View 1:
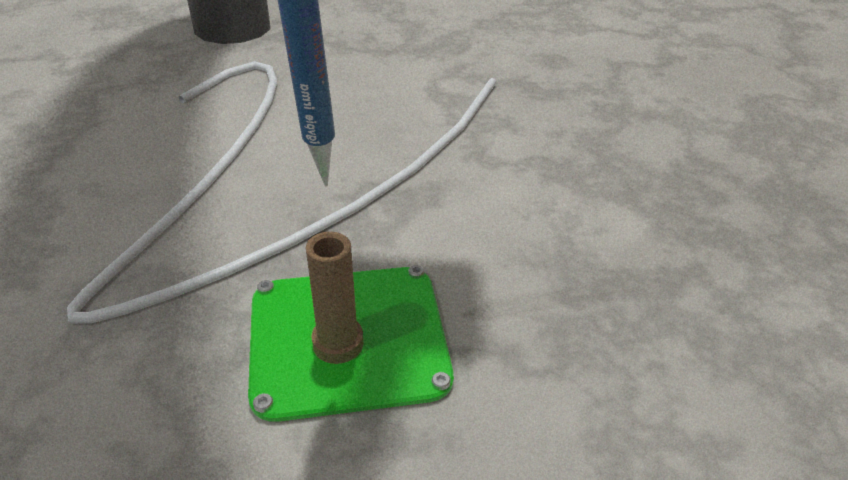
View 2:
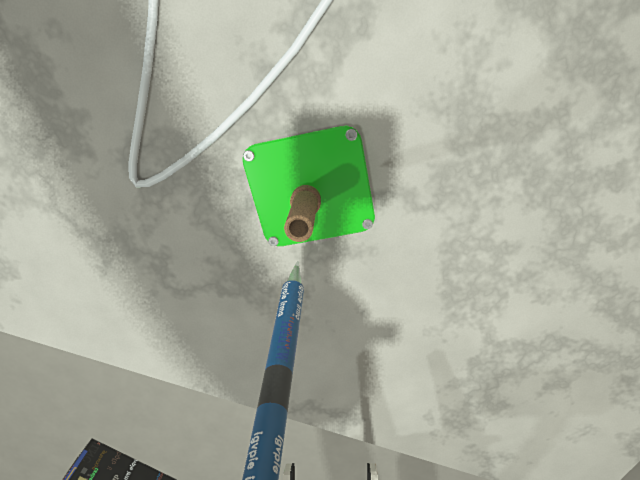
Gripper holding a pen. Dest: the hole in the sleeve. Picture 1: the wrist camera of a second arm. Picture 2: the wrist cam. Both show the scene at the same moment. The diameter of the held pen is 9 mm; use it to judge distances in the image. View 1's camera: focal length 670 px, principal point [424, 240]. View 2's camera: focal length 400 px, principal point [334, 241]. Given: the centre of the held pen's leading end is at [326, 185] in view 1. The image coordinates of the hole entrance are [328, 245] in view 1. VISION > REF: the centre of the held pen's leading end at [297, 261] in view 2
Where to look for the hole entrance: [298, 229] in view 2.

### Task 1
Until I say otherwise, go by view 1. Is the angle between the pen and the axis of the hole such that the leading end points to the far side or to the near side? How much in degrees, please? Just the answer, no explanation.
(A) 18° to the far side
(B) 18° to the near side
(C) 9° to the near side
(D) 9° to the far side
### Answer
D

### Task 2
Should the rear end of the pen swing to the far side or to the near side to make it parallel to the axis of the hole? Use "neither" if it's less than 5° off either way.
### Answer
Far side

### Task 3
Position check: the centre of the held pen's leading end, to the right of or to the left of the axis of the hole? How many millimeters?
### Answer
1.1 mm right

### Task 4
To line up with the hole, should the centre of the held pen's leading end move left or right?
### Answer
Left

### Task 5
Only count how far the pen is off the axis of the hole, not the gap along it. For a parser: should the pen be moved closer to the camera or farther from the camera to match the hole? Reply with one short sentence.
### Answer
It should be moved farther from the camera.

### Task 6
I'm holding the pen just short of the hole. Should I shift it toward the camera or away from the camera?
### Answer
I should shift it away from the camera.
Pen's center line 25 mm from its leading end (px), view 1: [315, 117]
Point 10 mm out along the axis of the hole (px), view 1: [325, 221]
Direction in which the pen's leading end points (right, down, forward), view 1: [0.00, 0.65, 0.76]
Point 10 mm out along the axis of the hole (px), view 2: [296, 236]
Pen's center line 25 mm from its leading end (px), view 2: [291, 298]
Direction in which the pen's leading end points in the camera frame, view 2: [0.02, -0.54, 0.84]
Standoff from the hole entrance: 27.3 mm
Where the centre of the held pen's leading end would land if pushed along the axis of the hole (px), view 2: [303, 237]
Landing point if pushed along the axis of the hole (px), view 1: [332, 255]
